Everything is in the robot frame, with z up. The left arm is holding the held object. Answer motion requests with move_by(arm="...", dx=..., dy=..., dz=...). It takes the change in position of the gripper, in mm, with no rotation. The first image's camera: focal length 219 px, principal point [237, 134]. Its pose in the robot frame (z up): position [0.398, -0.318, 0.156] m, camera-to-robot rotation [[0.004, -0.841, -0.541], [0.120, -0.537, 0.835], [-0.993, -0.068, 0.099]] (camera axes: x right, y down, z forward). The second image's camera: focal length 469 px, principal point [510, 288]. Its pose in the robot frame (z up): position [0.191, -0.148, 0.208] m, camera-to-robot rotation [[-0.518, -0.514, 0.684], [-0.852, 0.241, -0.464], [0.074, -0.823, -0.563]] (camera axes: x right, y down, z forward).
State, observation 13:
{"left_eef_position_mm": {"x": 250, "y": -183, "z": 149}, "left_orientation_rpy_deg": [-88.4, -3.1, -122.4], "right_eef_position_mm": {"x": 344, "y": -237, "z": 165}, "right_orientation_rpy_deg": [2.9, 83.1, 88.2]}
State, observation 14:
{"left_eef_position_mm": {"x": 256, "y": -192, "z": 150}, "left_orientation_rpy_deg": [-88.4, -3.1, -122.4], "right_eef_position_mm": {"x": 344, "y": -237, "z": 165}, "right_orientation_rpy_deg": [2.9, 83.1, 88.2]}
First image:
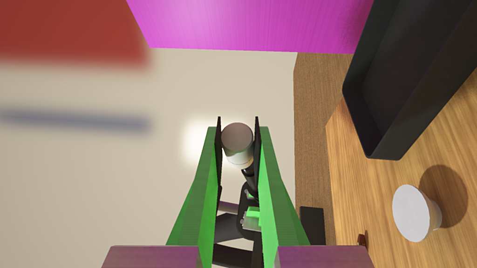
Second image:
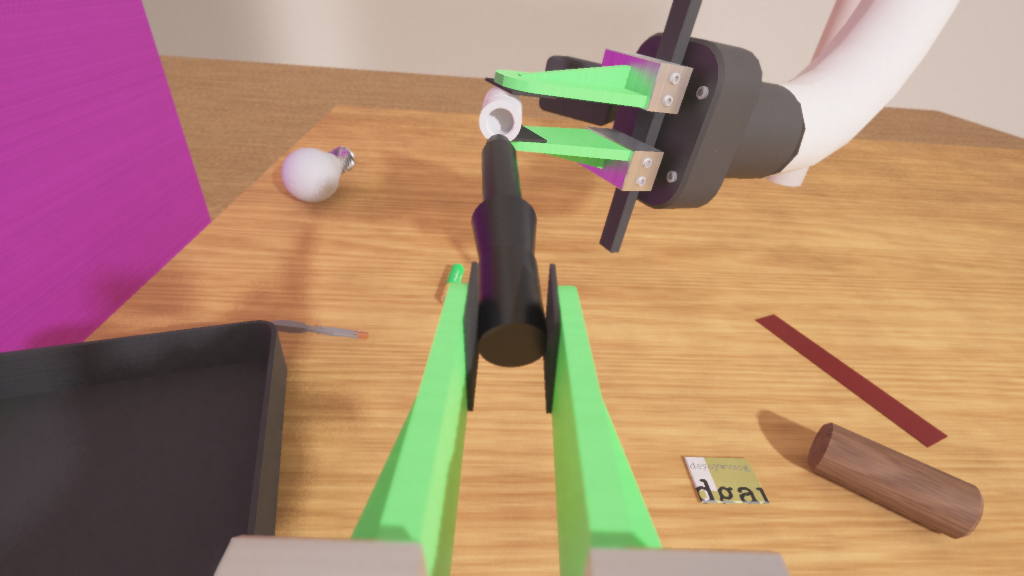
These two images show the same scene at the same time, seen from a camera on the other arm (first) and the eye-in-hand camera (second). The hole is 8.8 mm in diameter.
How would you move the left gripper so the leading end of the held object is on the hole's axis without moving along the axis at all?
move_by(arm="left", dx=0, dy=0, dz=4)
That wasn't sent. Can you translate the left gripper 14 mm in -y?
move_by(arm="left", dx=0, dy=-14, dz=0)
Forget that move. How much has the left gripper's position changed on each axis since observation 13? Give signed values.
{"x": 6, "y": -9, "z": 1}
